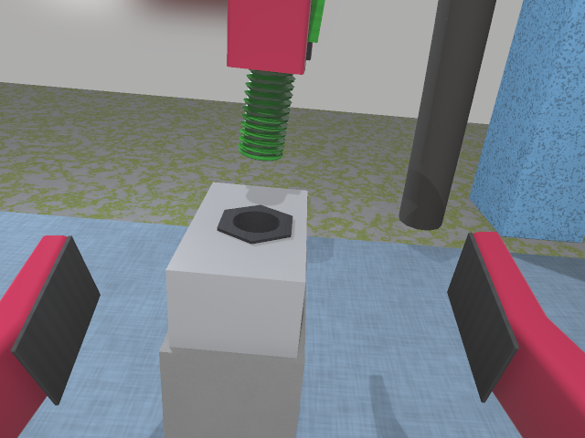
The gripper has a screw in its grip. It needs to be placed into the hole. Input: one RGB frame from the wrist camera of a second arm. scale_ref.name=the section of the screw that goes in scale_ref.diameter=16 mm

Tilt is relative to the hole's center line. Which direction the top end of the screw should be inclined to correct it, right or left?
It should be inclined to the left.
